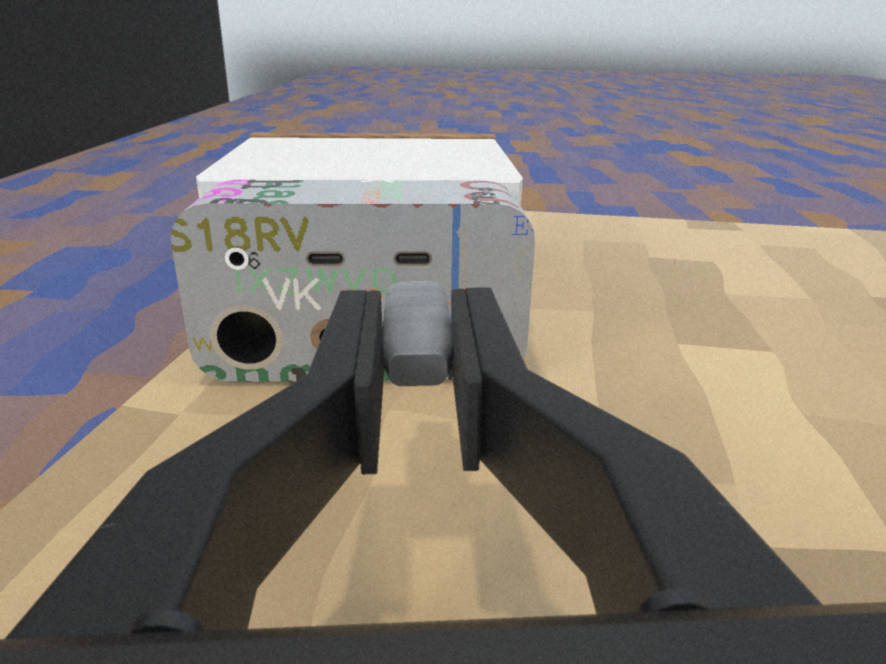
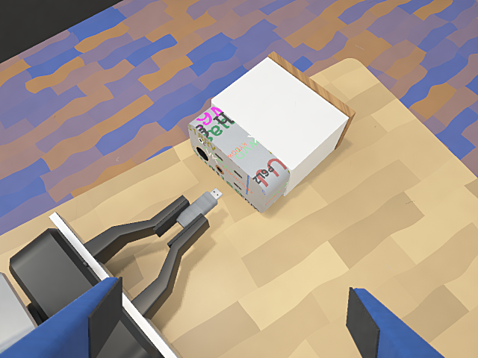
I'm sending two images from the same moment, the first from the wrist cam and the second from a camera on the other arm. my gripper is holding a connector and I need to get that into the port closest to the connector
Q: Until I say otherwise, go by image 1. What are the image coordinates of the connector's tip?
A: (415, 286)
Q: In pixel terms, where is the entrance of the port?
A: (412, 258)
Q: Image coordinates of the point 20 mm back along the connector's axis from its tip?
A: (416, 325)
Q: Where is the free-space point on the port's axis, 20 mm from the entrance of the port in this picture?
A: (413, 288)
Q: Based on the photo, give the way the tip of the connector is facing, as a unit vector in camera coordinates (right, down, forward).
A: [-0.05, -0.42, 0.91]
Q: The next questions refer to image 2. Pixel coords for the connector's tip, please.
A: (219, 191)
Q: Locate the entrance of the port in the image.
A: (238, 174)
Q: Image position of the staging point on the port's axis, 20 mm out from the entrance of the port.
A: (219, 190)
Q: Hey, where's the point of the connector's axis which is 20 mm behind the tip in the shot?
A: (199, 208)
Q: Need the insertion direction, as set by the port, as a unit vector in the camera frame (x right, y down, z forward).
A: [0.71, -0.63, 0.33]
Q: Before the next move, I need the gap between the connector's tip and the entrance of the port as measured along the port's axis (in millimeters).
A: 20.3
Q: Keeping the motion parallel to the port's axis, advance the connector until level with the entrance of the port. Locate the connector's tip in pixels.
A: (238, 174)
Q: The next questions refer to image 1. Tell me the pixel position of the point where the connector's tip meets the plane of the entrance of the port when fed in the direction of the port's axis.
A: (415, 256)
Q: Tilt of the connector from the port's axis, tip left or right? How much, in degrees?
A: 0 deg
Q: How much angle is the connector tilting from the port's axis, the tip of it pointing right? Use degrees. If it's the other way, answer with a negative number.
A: 0
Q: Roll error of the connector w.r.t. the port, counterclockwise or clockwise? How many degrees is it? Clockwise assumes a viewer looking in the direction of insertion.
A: 1 deg counterclockwise
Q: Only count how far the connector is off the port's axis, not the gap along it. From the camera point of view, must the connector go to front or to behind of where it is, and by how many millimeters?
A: To behind, 0.6 mm
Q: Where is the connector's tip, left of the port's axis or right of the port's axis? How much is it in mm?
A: 0.6 mm right
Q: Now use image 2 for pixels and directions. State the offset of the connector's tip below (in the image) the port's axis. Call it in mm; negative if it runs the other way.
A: 0.3
